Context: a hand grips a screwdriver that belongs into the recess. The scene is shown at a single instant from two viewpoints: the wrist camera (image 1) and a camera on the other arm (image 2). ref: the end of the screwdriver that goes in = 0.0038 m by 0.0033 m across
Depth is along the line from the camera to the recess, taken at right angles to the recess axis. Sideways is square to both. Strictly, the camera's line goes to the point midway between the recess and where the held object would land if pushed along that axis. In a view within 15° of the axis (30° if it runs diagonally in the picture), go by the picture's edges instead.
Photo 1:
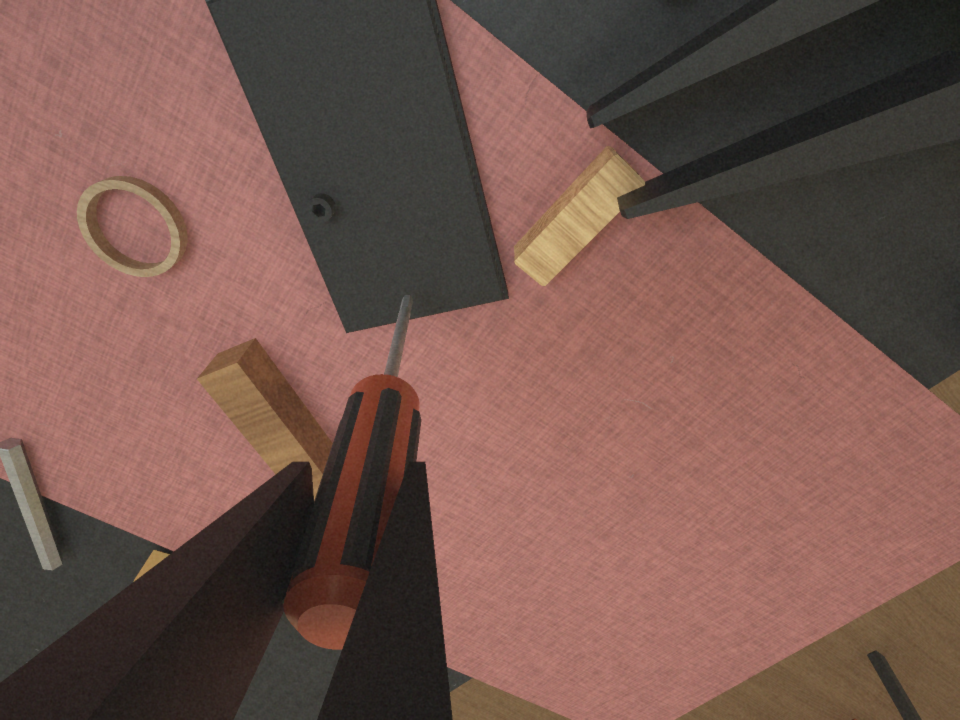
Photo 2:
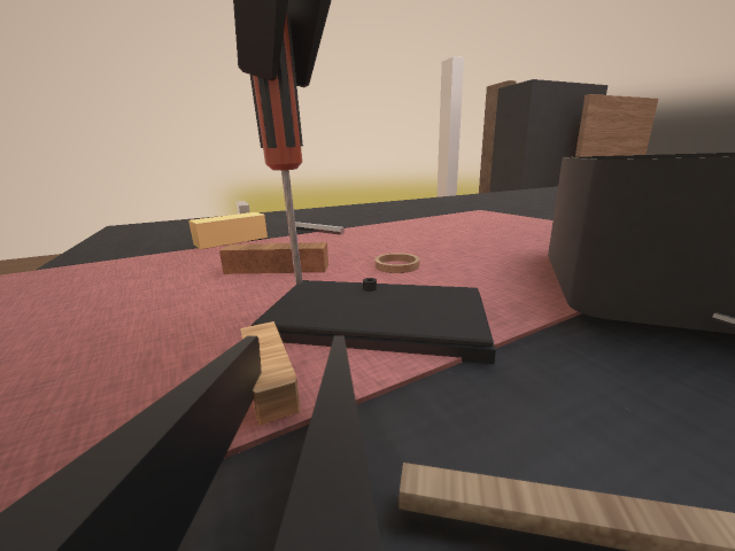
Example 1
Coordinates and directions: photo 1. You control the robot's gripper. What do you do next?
Tilt the screwdriver's rear end 2° further from the camera, pivoting on its tip. Turn it 14° anticlockwise, as seen from its rear end. Shift the screwdriver 0.0394 m to the left and 0.0101 m nearer to the camera. Then slide it straight in.
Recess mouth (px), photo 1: (318, 210)
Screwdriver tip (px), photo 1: (407, 299)
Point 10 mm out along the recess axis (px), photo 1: (310, 220)
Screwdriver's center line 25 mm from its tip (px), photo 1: (400, 332)
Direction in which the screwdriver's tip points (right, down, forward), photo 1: [-0.02, -0.51, 0.86]
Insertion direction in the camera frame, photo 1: [0.03, -0.52, 0.85]
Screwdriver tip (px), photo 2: (299, 283)
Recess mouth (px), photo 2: (369, 280)
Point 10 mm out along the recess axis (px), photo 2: (369, 263)
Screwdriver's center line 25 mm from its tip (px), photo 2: (293, 239)
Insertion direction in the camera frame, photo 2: [0.03, 0.94, 0.33]
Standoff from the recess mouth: 0.0037 m
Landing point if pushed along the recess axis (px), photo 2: (299, 289)
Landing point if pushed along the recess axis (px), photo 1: (409, 294)
